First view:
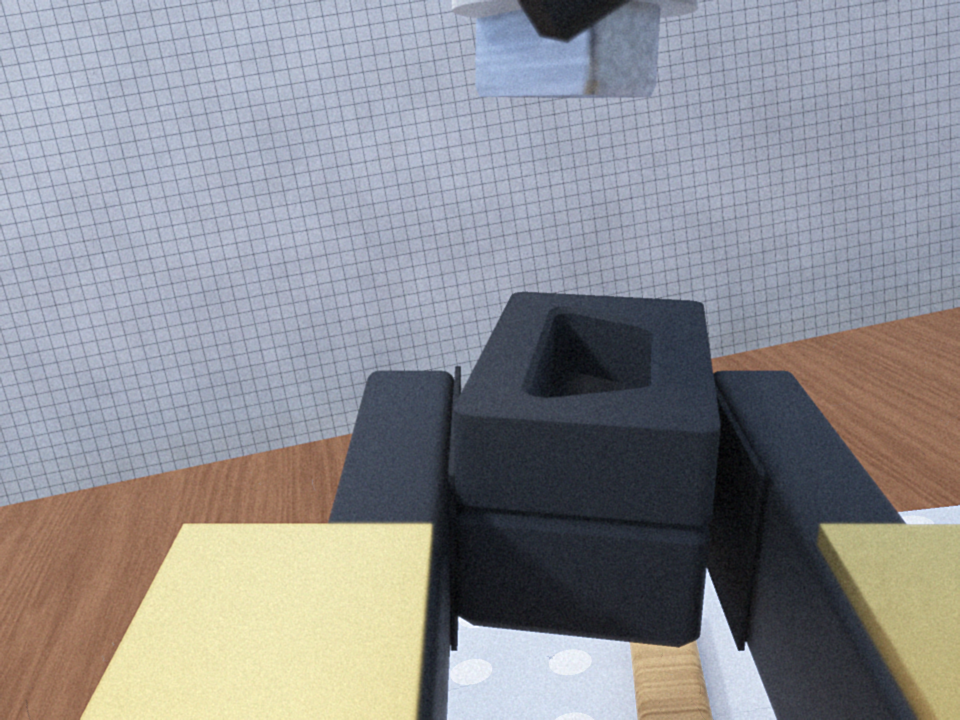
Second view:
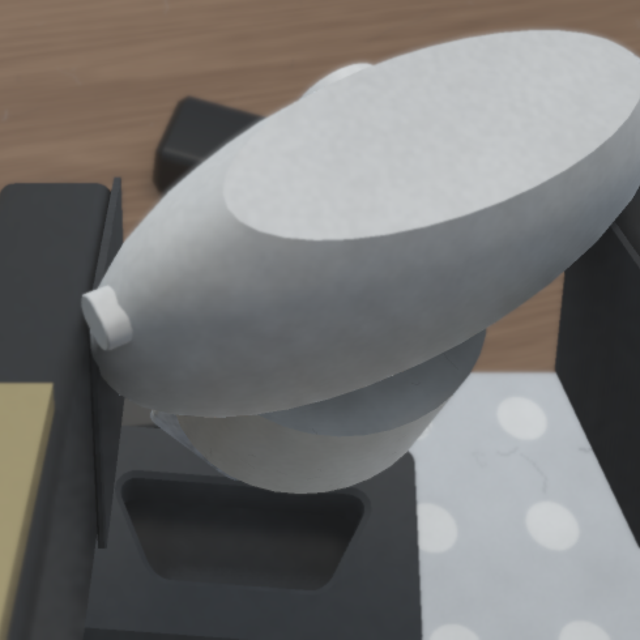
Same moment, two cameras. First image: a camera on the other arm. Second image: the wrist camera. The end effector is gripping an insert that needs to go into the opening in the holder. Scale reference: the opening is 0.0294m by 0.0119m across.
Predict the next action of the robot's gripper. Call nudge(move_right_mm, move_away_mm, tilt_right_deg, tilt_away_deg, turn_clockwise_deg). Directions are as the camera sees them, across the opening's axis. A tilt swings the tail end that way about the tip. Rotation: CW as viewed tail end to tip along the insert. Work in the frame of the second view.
nudge(-0.6, -4.6, -6, -2, 31)
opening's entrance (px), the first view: (597, 348)
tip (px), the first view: (568, 96)
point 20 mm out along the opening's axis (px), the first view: (605, 164)
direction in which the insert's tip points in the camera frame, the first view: [-0.02, 0.97, 0.24]
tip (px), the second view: (287, 407)
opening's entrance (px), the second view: (242, 532)
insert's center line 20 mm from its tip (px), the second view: (338, 317)
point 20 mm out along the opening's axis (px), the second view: (261, 469)
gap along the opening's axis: 26.5 mm
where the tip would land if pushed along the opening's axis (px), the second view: (258, 498)
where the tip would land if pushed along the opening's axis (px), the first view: (559, 340)
